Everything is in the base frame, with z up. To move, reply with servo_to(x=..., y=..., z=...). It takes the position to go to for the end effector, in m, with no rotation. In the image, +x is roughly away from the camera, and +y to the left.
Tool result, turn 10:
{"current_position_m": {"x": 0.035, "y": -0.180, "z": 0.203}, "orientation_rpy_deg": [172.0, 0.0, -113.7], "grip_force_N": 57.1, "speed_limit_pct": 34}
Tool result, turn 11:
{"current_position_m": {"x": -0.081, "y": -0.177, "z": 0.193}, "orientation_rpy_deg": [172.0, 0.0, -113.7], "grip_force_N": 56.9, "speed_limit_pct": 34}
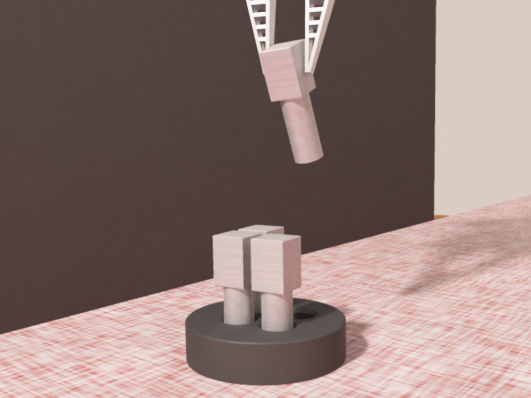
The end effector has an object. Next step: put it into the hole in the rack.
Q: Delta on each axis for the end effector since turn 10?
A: {"x": -0.116, "y": 0.003, "z": -0.010}
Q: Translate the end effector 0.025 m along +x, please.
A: servo_to(x=-0.056, y=-0.177, z=0.193)
